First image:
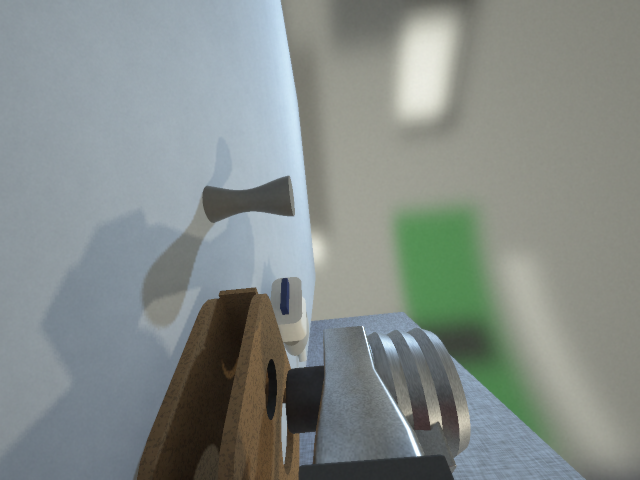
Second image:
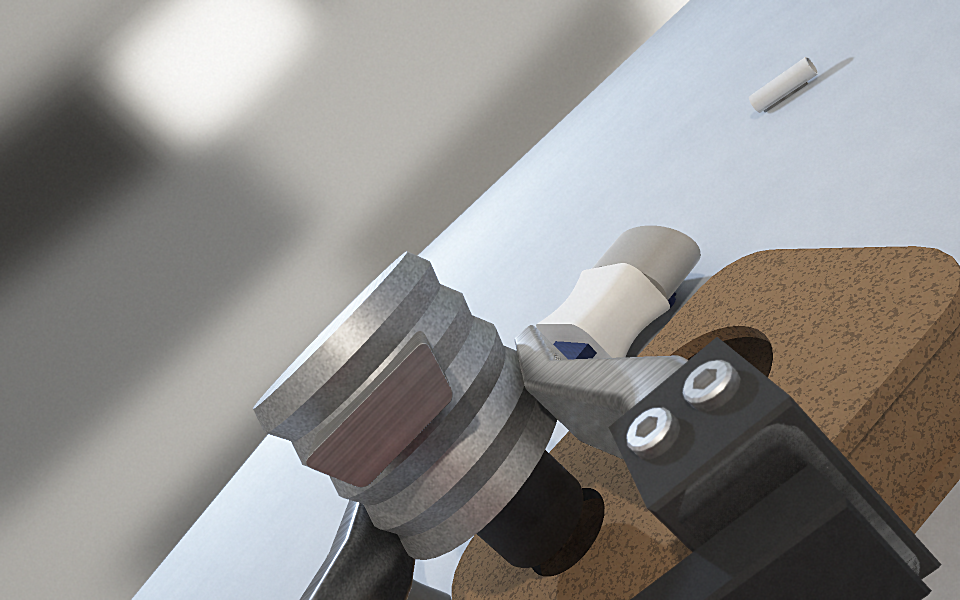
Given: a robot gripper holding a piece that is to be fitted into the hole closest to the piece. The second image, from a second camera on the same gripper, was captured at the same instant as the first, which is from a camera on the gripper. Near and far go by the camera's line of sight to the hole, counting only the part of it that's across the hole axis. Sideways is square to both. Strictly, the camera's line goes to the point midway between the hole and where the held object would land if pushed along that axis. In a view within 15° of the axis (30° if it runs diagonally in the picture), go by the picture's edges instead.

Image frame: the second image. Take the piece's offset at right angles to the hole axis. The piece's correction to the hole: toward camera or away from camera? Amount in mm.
Away from camera, 6 mm.
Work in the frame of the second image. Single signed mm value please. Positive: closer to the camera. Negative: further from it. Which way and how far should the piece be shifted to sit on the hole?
-6
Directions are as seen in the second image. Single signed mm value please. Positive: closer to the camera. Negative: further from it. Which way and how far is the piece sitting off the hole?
6
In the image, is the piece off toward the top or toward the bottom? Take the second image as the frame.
Bottom
